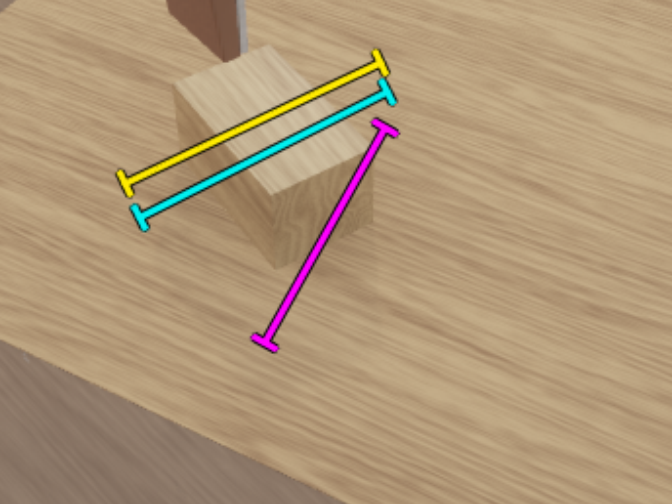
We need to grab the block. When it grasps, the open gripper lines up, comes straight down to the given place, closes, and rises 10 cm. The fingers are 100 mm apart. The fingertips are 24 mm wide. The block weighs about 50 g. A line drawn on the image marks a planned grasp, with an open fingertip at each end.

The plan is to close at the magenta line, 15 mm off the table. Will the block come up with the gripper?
No
